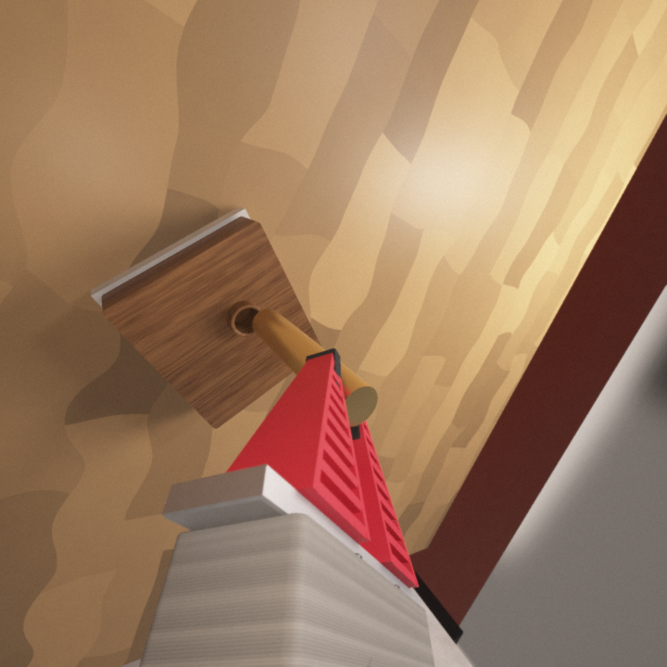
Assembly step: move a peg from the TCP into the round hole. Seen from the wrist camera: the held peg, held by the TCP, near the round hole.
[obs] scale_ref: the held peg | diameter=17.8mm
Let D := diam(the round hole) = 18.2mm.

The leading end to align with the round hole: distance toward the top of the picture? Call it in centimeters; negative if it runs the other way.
-1.0
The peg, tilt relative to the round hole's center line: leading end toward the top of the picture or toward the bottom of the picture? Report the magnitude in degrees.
Down, 1 deg
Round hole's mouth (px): (248, 321)
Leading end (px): (266, 322)
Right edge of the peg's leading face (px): (280, 319)
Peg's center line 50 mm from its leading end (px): (307, 359)
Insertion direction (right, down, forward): [-0.54, -0.39, 0.75]
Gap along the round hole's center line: 2.8 cm
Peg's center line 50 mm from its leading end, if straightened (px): (308, 360)
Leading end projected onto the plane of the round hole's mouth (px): (249, 307)
